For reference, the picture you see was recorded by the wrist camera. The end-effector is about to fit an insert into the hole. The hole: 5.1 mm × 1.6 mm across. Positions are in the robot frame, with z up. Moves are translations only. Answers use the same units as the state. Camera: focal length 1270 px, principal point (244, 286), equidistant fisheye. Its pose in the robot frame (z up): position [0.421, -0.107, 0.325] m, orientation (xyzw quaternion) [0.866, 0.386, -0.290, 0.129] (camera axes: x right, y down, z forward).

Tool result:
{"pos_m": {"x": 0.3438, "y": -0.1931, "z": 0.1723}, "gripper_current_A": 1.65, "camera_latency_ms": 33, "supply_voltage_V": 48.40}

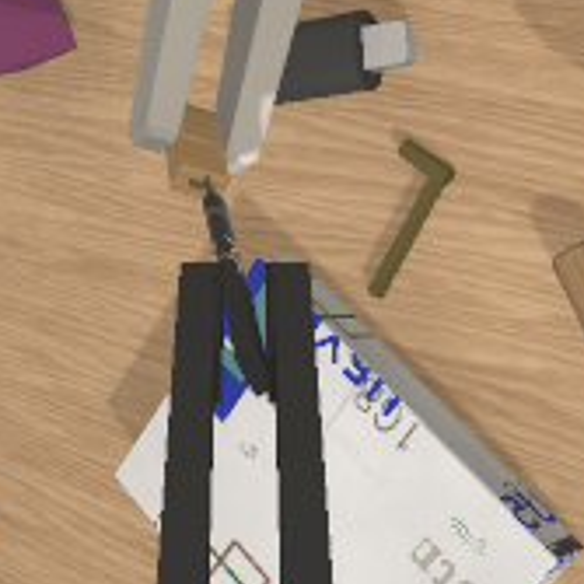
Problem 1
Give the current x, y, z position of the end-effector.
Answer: {"x": 0.3438, "y": -0.1931, "z": 0.1723}
